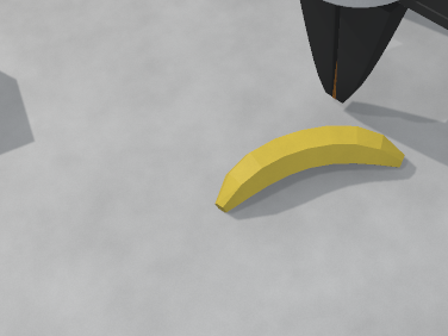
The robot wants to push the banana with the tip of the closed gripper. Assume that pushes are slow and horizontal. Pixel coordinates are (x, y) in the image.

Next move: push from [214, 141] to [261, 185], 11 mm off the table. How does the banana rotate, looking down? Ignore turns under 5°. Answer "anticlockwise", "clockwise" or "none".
anticlockwise
